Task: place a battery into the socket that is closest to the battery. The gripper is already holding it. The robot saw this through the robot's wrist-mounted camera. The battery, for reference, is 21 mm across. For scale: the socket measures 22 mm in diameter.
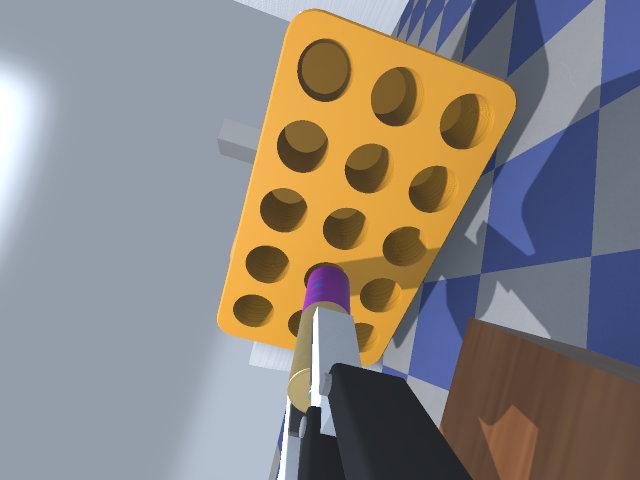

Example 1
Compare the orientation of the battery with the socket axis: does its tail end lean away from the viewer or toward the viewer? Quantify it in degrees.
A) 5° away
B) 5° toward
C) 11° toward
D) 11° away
B

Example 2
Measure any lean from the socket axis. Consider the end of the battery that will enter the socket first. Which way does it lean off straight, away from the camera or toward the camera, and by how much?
Away from the camera, 5°

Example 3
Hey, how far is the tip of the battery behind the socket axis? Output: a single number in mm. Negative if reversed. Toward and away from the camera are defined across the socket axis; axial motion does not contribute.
0.6

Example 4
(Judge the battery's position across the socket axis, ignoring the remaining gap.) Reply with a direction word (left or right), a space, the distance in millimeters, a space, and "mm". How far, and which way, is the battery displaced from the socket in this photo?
right 1.5 mm

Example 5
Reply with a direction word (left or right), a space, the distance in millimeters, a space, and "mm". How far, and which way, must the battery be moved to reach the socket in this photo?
left 1.5 mm

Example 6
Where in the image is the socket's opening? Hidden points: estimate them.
[325, 280]

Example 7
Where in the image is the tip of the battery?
[328, 284]

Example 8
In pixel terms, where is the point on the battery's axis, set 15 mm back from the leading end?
[327, 300]

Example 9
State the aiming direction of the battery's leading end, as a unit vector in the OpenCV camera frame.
[0.07, -0.38, 0.92]

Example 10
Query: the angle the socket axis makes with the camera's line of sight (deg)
34

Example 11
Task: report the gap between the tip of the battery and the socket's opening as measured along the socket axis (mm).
2.2

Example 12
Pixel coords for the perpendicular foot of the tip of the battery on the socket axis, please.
[325, 283]

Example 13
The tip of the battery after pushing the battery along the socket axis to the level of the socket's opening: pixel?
[328, 281]
